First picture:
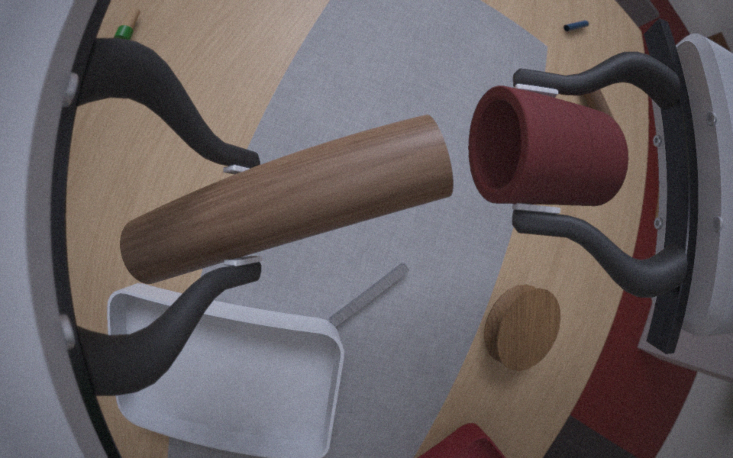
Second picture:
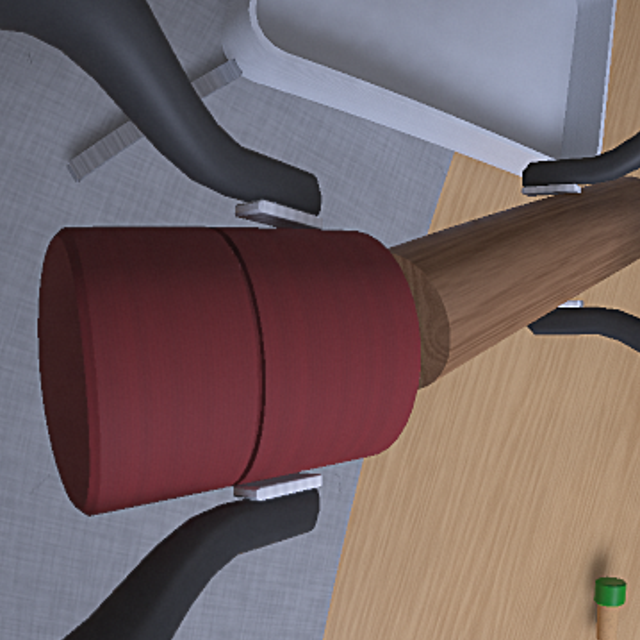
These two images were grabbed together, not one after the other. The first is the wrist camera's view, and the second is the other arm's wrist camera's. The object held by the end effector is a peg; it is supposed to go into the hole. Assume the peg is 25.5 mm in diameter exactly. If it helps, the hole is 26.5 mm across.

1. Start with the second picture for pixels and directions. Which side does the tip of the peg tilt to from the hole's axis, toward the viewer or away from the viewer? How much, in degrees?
Toward, 9°

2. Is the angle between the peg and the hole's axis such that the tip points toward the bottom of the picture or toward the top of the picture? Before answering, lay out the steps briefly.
Tip at x=392, y=323
50 mm back along its center line: x=532, y=258
If it were straight, that would be at x=567, y=313
The difference has a component of 57.7 px toward the top of the picture
At about 4.34 px/mm, that's 57.7 / 4.34 = 13.3 mm
Its back end leans asin(13.3 / 50) = 15° that way, so its tip points toward the bottom of the picture
Answer: Down

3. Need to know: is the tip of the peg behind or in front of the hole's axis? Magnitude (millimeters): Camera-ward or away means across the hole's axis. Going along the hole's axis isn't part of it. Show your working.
The second picture: tip at x=392, y=323, hole at x=351, y=344
The first picture: tip at x=437, y=155, hole at x=493, y=144
Let g be the gap along the axis, d the offset away from the second picture's camera, and s the offset downward in the second picture
s ≈ -3.0 mm
In the second picture it looks 7.6 mm out along the axis: 0.83 g - 0.56 d - 0.01 s = 7.6
In the first picture it looks 16.3 mm out along the axis: 0.86 g + 0.49 d + 0.13 s = 16.3
Solving: g = 14.7 mm, d = 8.3 mm
Answer: Behind, 8.3 mm

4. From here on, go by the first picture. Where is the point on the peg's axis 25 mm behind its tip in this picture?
x=356, y=178

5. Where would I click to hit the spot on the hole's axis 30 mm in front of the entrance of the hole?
x=392, y=137

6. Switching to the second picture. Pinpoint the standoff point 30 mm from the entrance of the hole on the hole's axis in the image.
x=486, y=333

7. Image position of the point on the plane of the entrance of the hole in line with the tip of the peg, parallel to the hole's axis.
x=322, y=327

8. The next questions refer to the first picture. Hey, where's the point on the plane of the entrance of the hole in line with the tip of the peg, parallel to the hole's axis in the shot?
x=480, y=158

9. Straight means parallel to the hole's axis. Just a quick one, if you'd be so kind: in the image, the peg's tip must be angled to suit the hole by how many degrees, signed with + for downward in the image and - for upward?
+17°

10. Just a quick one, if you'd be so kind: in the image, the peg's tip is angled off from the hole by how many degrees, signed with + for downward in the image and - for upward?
-17°

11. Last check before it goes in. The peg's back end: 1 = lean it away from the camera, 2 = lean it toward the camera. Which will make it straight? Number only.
2

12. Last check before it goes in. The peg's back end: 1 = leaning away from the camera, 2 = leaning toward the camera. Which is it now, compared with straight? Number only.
1
